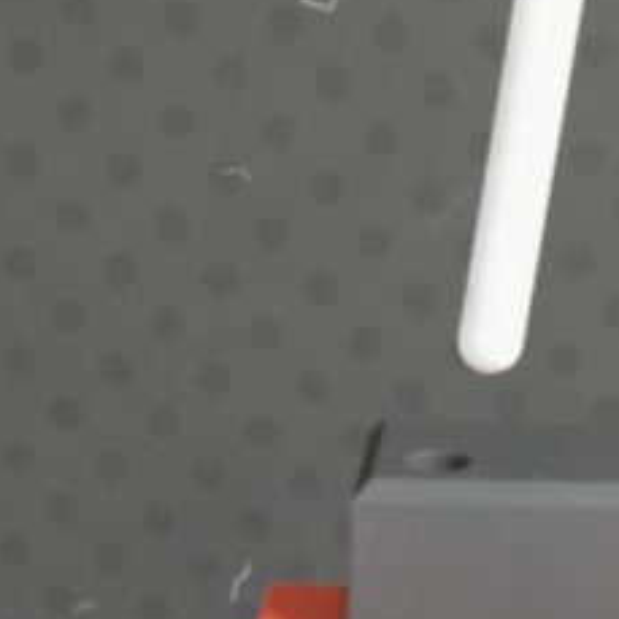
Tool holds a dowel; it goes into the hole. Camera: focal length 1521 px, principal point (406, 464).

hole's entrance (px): (437, 460)
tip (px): (484, 370)
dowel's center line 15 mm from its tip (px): (519, 168)
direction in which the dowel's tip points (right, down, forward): [-0.16, 0.97, 0.21]
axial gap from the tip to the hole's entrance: 11 mm
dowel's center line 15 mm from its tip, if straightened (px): (488, 166)
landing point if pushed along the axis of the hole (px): (482, 506)
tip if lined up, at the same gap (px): (438, 336)

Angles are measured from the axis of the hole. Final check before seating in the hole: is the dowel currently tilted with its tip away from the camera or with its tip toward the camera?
It is tilted with its tip 5.5° toward the camera.

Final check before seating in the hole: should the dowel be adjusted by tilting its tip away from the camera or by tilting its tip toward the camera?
It should be adjusted by tilting its tip 5.5° away from the camera.

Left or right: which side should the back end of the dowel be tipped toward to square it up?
Left

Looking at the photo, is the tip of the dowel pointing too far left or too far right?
It's pointing too far left.

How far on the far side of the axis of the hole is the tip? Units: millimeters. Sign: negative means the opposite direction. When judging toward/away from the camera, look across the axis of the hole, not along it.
-12

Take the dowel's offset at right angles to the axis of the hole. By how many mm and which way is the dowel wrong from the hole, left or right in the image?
4 mm right
